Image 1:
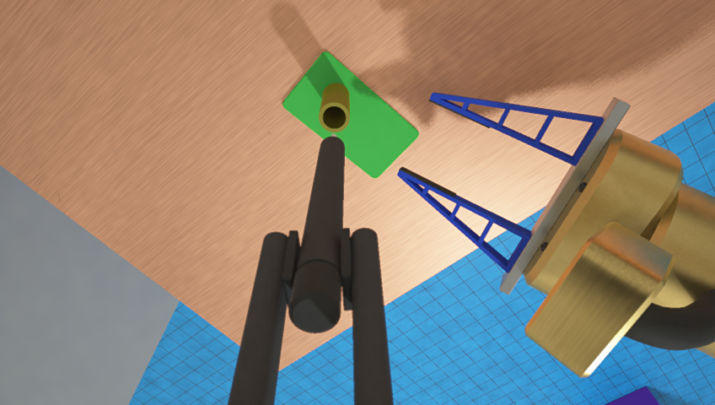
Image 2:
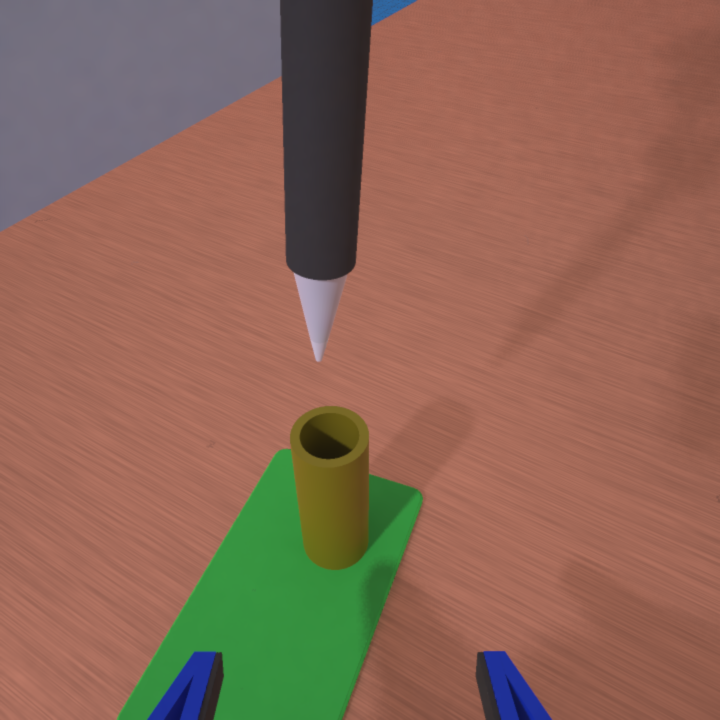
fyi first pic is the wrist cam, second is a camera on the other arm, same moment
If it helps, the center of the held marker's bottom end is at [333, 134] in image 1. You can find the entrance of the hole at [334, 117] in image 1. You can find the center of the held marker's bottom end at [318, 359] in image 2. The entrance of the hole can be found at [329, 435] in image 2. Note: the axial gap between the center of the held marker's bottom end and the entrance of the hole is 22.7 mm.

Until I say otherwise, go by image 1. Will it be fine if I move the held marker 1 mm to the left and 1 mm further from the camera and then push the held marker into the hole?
No. That move goes the wrong way. Swing the held marker's back end 4° further from the camera, pivoting on its leading end. Move the held marker 1 mm to the left and 1 mm nearer to the camera. Then slide it straight in.
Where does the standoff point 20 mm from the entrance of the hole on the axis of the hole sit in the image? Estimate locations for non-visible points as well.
[333, 130]
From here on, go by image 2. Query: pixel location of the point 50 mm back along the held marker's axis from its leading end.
[324, 77]
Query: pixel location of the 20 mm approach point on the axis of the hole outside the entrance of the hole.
[325, 367]
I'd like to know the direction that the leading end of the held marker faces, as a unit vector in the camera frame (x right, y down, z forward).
[-0.05, 0.73, 0.68]
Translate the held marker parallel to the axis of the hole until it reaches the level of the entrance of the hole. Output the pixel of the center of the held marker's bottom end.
[324, 438]
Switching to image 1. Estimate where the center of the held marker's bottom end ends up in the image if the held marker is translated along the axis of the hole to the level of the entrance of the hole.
[335, 119]
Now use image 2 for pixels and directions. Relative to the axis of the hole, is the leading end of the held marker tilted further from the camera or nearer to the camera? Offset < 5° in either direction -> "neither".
neither
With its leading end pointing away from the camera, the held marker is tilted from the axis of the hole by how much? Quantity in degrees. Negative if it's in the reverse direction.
-1
